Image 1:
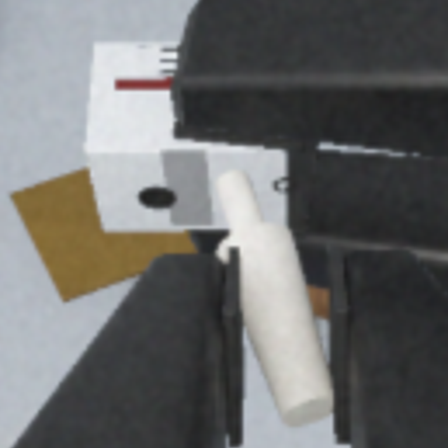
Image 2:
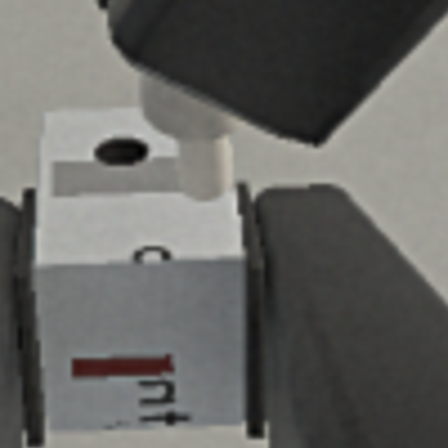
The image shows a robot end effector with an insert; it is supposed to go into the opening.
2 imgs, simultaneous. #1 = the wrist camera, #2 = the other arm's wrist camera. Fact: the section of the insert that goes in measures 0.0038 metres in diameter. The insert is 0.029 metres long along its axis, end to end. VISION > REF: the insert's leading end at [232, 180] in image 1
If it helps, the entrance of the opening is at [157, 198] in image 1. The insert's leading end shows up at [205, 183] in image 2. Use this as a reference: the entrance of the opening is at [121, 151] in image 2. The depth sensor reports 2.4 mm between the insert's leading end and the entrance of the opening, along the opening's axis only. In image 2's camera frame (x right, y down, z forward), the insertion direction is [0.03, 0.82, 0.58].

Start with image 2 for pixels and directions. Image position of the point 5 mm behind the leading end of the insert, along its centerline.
[202, 136]
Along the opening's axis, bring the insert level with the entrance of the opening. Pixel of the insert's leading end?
[205, 210]
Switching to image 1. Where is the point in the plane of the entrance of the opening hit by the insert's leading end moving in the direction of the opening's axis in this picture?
[232, 163]
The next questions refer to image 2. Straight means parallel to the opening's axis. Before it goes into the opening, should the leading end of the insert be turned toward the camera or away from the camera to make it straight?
toward
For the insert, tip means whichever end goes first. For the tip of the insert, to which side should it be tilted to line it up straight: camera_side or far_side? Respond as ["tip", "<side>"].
["tip", "camera_side"]
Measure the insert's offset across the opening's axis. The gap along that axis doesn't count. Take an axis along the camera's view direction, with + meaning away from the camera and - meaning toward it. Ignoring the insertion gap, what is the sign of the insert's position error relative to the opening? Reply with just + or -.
-
